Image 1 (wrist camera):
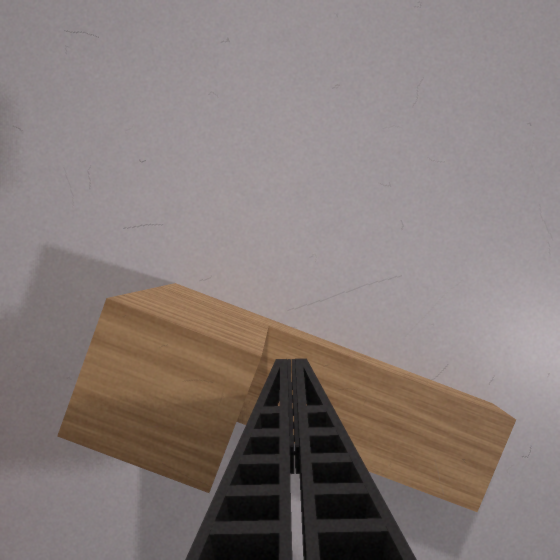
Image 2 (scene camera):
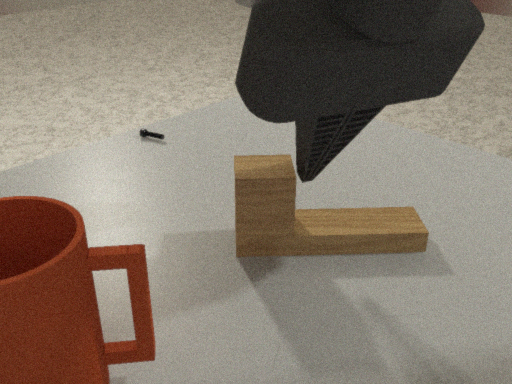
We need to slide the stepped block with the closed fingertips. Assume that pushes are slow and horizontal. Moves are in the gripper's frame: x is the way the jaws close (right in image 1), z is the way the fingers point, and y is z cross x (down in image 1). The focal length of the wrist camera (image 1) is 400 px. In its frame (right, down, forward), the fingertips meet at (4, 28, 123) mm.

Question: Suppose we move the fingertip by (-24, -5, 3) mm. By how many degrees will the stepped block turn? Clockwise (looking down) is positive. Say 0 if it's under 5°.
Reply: -8

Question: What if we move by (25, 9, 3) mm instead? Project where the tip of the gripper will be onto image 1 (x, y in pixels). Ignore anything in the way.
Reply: (367, 386)

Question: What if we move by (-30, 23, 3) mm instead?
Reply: (204, 417)

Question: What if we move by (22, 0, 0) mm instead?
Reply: (362, 370)

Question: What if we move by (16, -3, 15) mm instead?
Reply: (337, 333)
